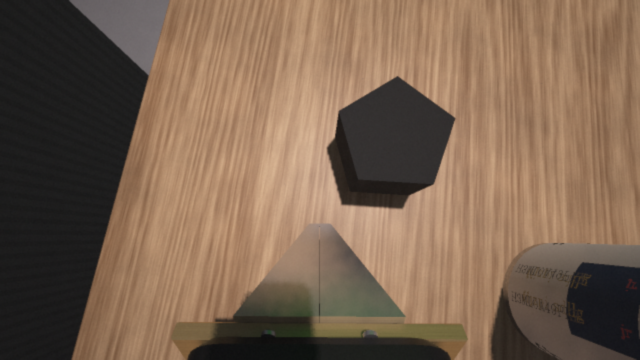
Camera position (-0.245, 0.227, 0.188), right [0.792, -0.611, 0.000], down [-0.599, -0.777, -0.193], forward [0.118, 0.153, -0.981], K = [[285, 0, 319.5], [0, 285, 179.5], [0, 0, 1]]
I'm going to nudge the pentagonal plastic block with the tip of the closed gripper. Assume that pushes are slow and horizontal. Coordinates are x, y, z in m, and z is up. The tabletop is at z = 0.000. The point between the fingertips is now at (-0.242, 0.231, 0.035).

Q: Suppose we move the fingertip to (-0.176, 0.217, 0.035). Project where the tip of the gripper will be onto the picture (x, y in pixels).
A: (430, 173)

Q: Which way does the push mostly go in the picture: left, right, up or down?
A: right

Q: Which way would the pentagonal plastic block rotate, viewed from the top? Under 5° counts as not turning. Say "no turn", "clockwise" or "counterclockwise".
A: counterclockwise

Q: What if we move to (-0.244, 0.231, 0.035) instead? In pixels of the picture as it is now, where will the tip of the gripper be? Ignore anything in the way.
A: (316, 229)

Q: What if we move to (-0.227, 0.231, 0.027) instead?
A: (340, 210)

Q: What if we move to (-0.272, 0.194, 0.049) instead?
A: (317, 333)

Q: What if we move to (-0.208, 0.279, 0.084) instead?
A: (314, 73)
